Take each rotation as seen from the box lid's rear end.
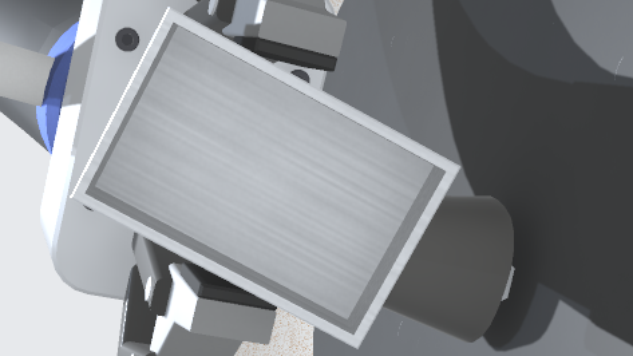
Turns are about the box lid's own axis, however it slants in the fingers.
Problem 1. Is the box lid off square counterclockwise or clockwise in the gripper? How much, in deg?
15 degrees counterclockwise

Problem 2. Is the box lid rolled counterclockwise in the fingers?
yes

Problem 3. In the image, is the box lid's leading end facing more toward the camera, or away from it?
toward
